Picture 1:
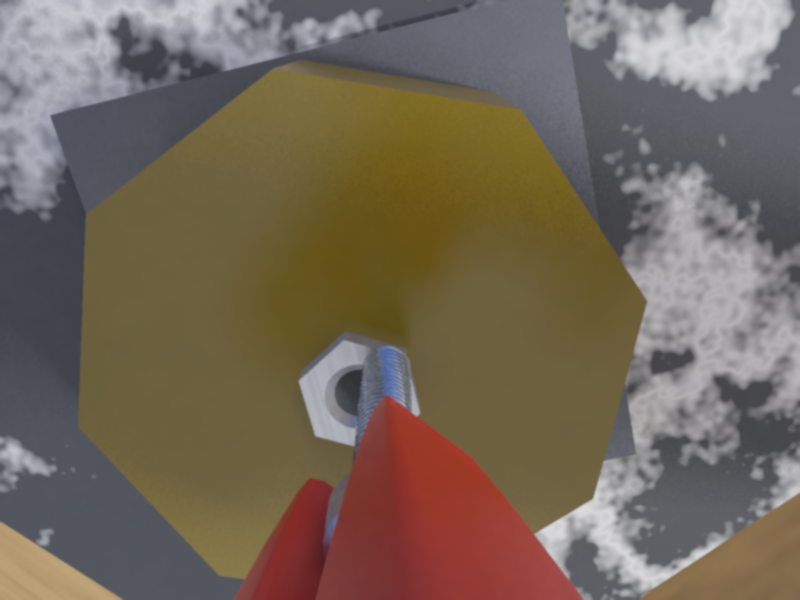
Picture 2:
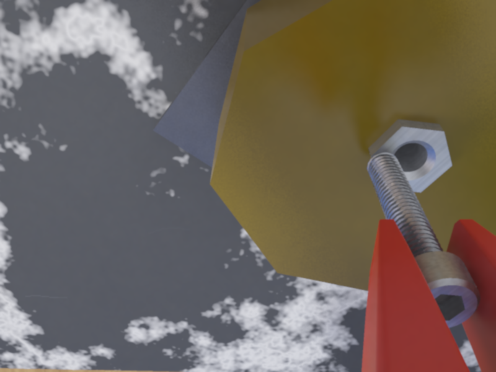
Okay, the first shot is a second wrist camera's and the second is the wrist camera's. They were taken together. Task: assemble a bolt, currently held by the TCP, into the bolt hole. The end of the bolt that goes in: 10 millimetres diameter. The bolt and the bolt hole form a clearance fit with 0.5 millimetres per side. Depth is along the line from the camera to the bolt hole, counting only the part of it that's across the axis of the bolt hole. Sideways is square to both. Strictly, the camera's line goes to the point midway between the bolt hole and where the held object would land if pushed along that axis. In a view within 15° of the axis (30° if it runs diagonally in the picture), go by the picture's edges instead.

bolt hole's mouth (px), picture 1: x=359, y=397
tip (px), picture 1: x=386, y=366
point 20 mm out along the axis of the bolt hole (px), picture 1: x=355, y=443
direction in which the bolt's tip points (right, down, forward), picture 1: [0.00, -0.34, 0.94]
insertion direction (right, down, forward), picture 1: [0.00, -0.32, 0.95]
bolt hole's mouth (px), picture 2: x=411, y=160
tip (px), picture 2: x=382, y=165
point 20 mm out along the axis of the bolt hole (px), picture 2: x=429, y=197
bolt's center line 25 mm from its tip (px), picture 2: x=403, y=212
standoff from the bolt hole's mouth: 1.8 mm
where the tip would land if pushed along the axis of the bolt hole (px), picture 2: x=381, y=162
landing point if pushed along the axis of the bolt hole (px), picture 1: x=386, y=363
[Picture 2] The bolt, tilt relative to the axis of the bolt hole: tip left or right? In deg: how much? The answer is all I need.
1 degree left
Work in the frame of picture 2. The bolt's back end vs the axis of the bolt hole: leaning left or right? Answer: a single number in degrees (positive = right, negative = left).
1
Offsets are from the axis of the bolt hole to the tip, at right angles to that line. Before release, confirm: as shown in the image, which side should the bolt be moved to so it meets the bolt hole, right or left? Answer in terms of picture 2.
Right
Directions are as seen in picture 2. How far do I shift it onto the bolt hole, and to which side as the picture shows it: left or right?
8.7 mm to the right
